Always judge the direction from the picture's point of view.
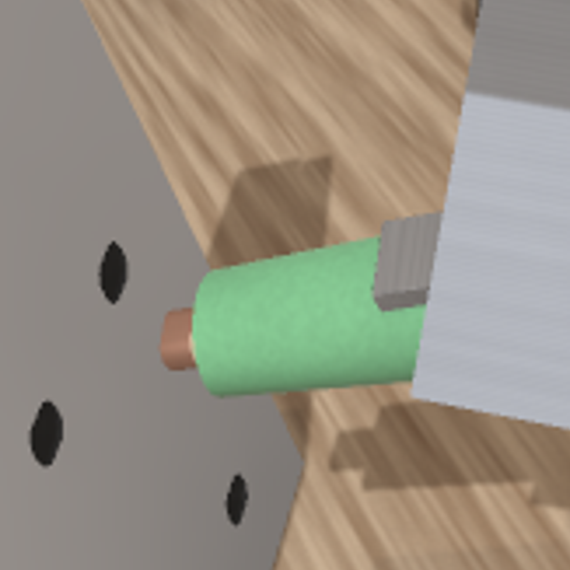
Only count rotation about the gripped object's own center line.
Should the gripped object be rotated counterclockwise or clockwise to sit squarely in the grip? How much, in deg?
clockwise, 15°
